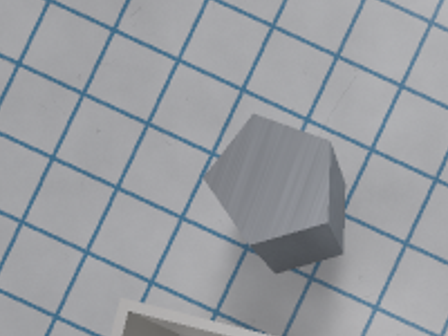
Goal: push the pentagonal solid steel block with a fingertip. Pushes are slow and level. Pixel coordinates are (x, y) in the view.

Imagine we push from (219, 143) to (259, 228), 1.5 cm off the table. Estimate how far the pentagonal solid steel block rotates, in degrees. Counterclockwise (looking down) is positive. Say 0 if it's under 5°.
45

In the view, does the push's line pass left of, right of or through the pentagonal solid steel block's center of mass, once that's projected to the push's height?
Left of it

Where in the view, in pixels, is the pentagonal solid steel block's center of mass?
(285, 200)

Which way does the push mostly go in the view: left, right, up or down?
down
